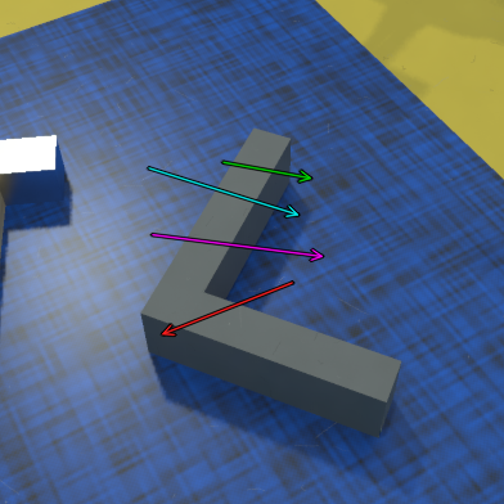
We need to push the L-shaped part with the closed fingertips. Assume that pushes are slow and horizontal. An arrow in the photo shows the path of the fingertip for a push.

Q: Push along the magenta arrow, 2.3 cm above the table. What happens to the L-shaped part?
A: It slides, and turns clockwise by about 40° (seen from above).

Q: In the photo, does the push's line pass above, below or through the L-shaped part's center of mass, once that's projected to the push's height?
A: Above it

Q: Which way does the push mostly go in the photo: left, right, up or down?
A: right

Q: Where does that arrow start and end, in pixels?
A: From (152, 234) to (321, 256)
